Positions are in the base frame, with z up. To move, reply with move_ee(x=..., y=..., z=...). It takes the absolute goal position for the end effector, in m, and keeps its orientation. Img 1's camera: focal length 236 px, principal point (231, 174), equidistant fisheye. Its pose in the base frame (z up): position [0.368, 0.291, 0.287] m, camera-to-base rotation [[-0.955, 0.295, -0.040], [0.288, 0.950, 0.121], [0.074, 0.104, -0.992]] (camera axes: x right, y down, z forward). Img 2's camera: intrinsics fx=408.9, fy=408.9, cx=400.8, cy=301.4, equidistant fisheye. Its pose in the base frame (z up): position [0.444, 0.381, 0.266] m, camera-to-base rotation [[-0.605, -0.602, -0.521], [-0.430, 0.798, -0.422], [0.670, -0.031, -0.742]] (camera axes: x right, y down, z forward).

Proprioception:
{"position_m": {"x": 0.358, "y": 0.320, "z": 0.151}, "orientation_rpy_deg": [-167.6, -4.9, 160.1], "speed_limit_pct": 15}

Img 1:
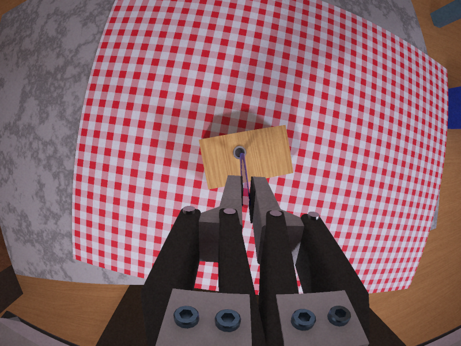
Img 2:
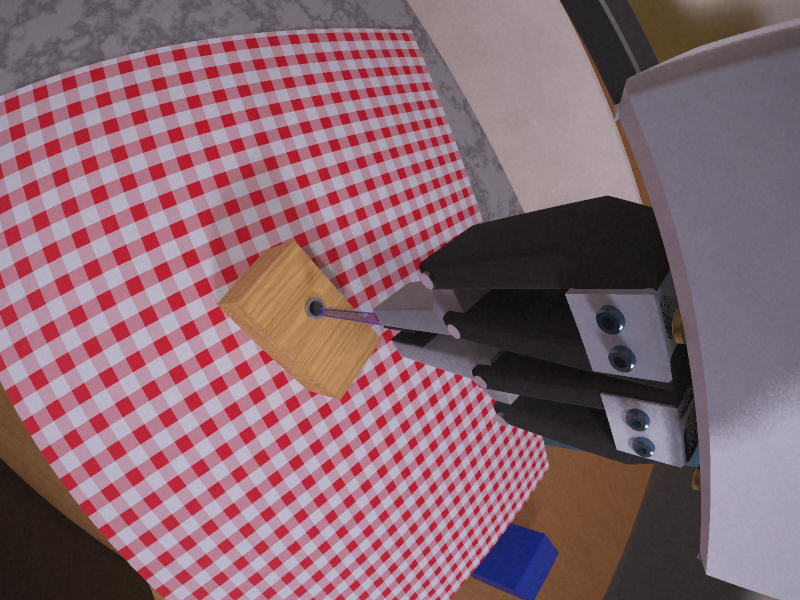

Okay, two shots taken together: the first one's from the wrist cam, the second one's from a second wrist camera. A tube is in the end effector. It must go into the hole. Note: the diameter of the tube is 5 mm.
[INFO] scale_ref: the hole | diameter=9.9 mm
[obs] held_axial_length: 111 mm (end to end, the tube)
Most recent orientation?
[-167.6, -4.9, 160.1]
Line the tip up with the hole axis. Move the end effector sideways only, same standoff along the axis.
move_ee(x=0.358, y=0.317, z=0.151)
